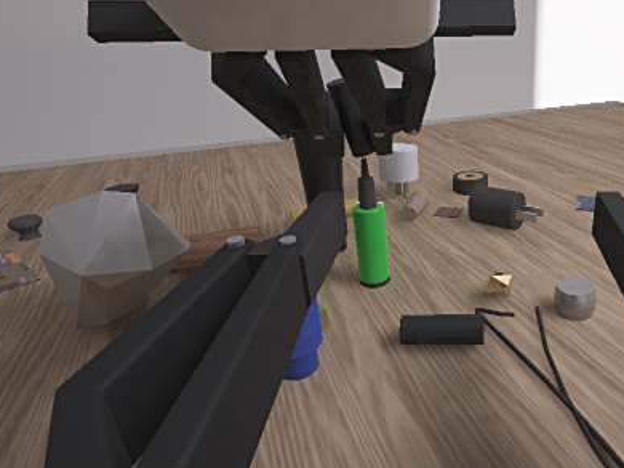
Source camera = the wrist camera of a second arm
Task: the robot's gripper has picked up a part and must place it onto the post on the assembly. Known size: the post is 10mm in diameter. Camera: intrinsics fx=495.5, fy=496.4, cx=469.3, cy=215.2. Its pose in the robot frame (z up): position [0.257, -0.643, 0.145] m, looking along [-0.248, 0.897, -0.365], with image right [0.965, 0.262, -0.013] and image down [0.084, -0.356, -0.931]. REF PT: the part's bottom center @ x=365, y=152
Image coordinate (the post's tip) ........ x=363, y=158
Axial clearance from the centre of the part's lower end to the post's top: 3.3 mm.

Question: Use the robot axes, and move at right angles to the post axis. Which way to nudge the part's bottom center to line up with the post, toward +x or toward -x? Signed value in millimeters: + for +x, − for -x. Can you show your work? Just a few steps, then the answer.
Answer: Move to the right ≈ -1.2 mm, along [0.89, 0.46, 0.00]
Move away from the viewer ≈ -0.7 mm, along [-0.46, 0.89, 0.00]
x: -1.2 × 0.89 + -0.7 × -0.46 = -0.7 mm
So: -0.7
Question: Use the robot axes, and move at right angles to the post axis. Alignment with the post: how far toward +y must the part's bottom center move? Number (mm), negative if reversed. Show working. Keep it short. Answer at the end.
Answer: Move to the right ≈ -1.2 mm, along [0.89, 0.46, 0.00]
Move away from the viewer ≈ -0.7 mm, along [-0.46, 0.89, 0.00]
y: -1.2 × 0.46 + -0.7 × 0.89 = -1.2 mm
So: -1.2
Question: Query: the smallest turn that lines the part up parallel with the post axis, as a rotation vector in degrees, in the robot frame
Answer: [-11, 10, 0]
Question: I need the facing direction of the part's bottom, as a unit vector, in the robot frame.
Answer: [0.18, 0.19, -0.97]
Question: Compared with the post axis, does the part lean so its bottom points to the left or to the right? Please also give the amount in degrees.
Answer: 14° right
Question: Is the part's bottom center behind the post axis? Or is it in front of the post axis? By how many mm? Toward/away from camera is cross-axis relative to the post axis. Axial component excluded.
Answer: Can't tell exactly from this view: somewhere between 8.0 mm in front and 7.0 mm behind. I'd look again from closer, or from another side.
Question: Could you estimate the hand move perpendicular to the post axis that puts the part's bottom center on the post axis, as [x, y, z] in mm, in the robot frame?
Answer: [-0.8, -1.2, 0.0]
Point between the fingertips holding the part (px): x=360, y=140
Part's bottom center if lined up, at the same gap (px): x=363, y=152
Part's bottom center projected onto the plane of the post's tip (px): x=365, y=158
